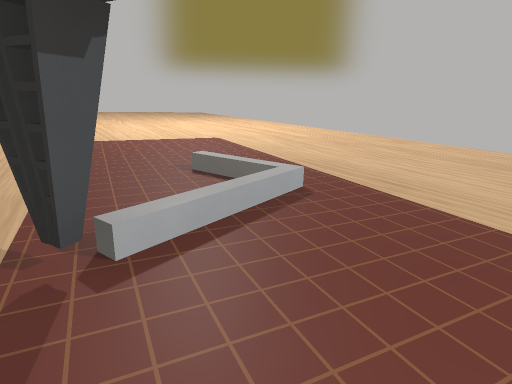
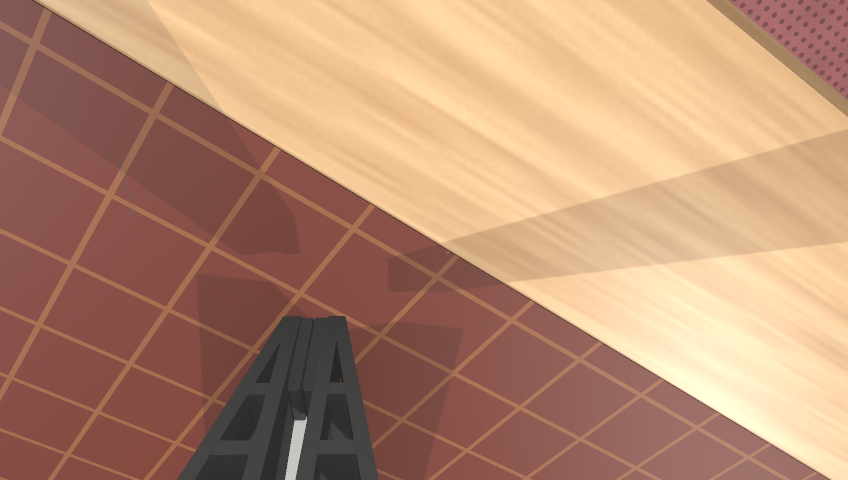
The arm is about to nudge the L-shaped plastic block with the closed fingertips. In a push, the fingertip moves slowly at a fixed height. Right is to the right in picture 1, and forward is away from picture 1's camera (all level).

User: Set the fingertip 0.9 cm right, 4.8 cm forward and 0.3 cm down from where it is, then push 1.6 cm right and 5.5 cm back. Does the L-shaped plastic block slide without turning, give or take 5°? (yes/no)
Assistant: no
